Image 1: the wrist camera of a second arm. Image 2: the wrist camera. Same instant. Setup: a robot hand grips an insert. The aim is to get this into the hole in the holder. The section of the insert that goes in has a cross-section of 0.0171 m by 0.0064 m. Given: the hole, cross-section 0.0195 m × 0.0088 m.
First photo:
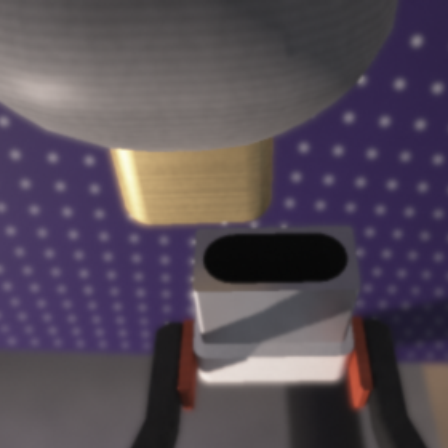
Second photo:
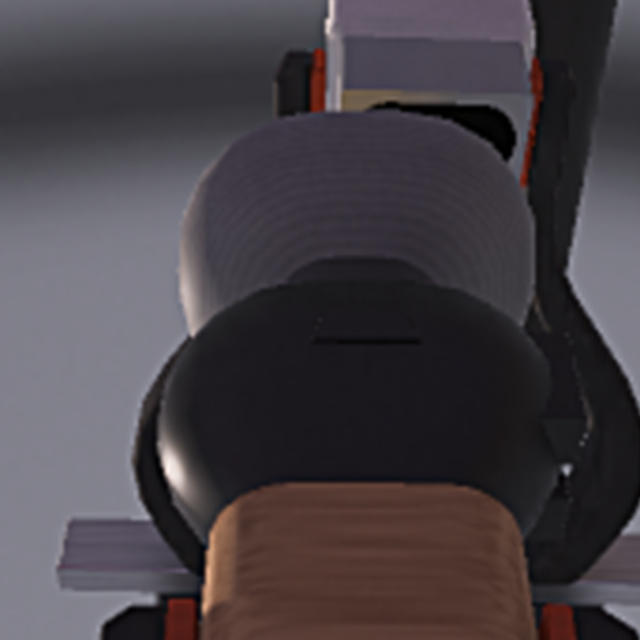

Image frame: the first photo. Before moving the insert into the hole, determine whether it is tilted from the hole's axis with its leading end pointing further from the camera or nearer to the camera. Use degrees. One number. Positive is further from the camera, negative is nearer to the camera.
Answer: -5
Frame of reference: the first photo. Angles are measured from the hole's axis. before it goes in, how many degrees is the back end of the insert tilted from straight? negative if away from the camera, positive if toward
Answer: -5°
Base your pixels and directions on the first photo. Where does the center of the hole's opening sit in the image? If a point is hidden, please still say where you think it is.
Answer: (275, 257)
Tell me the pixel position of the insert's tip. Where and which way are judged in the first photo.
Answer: (199, 206)
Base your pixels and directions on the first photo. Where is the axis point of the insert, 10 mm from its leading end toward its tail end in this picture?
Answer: (189, 123)
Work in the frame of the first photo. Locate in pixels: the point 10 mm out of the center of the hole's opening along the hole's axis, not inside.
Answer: (277, 198)
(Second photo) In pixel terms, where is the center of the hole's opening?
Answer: (432, 141)
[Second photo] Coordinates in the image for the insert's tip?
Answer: (353, 182)
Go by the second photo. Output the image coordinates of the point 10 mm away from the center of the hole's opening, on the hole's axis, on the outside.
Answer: (436, 189)
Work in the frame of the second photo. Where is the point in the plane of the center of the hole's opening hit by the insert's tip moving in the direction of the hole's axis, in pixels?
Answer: (353, 140)
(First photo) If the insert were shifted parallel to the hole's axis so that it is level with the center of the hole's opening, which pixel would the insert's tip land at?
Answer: (206, 259)
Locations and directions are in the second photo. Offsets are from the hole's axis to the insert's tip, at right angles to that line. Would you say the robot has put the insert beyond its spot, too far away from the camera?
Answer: No
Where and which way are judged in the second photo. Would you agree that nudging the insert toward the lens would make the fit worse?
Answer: Yes
